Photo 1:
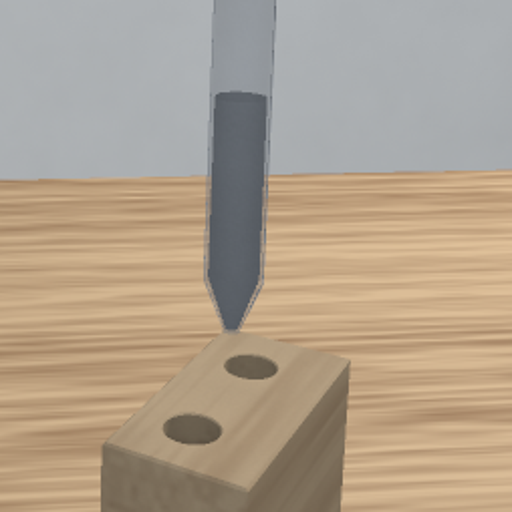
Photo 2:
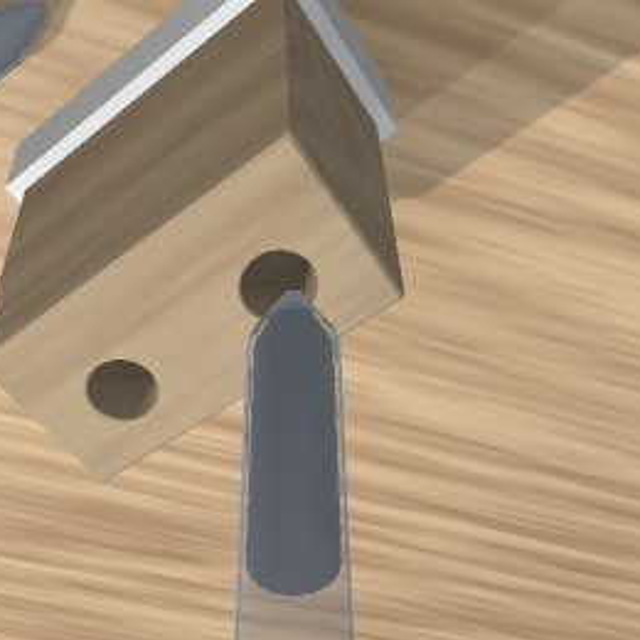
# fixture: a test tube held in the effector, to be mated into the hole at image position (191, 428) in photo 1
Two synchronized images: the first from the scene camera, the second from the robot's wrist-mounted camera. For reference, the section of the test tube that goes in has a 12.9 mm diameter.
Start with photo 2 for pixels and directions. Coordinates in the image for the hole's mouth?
x=279, y=287

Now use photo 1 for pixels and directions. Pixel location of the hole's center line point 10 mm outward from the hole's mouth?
x=193, y=389

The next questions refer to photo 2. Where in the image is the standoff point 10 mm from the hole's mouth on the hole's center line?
x=280, y=319

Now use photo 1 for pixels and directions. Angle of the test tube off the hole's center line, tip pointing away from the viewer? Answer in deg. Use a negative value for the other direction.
-3

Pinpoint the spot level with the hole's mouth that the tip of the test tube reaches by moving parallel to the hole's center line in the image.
x=225, y=467

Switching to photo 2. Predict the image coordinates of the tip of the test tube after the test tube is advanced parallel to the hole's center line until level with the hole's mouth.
x=288, y=191

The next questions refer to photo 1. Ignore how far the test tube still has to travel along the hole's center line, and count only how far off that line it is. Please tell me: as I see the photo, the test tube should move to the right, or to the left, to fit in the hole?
To the left

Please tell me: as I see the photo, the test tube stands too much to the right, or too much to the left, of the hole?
Too much to the right

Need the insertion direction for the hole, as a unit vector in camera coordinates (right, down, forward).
[-0.01, 0.98, 0.20]

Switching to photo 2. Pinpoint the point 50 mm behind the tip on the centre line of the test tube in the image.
x=293, y=551

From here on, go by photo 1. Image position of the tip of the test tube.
x=231, y=331

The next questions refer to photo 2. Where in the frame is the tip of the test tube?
x=293, y=300

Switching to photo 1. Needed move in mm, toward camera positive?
-15.4 mm

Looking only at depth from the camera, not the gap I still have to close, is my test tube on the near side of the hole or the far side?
It's on the near side.

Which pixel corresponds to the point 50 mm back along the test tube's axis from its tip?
x=240, y=105
